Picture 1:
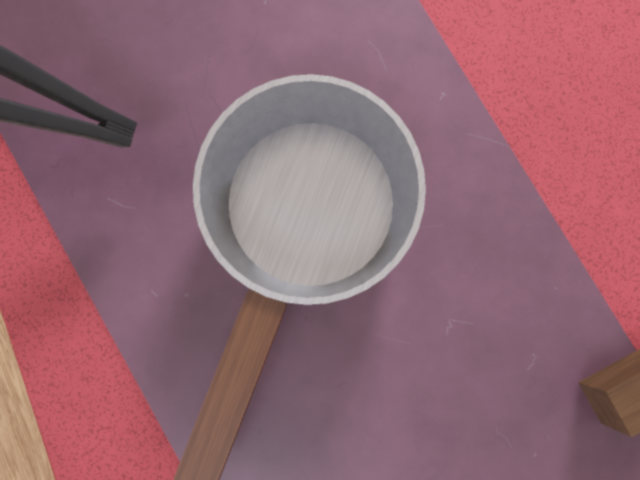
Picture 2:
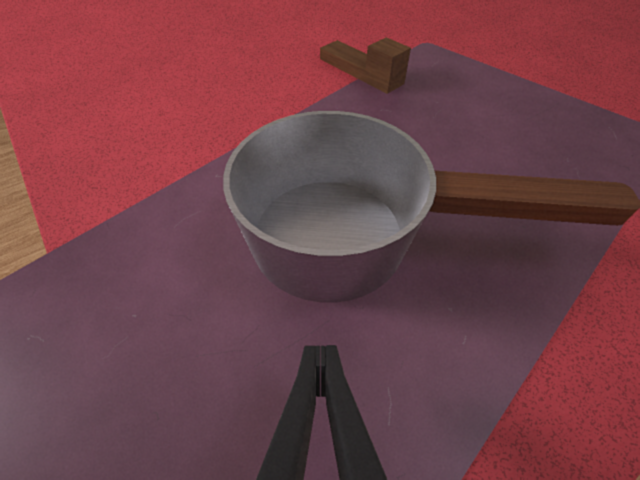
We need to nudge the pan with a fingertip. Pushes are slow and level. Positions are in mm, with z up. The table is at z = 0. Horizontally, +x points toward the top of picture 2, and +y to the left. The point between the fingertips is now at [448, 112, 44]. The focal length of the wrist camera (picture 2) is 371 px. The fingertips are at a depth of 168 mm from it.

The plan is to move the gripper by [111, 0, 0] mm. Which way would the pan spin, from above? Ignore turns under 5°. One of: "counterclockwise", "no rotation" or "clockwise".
clockwise
